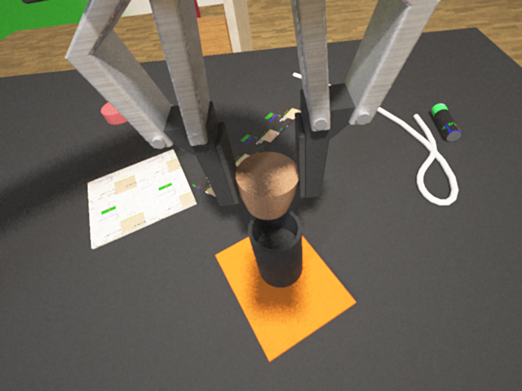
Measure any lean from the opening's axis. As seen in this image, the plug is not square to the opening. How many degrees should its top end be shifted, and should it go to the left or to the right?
5 degrees, to the left
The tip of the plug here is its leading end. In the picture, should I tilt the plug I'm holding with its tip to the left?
No
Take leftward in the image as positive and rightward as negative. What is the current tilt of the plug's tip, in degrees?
5°
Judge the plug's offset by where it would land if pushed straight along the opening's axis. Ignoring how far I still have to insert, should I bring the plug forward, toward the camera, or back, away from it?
I should bring it back.
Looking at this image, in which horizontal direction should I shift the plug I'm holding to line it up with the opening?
To the right.
